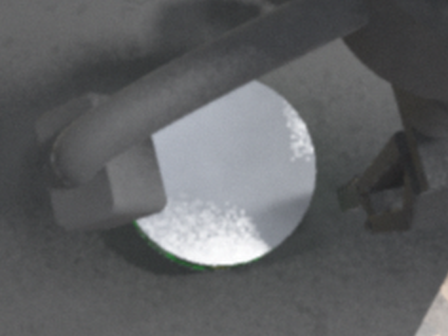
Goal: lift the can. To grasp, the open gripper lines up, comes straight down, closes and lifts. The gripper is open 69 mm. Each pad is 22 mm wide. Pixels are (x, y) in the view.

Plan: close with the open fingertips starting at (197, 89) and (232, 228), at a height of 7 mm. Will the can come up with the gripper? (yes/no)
no
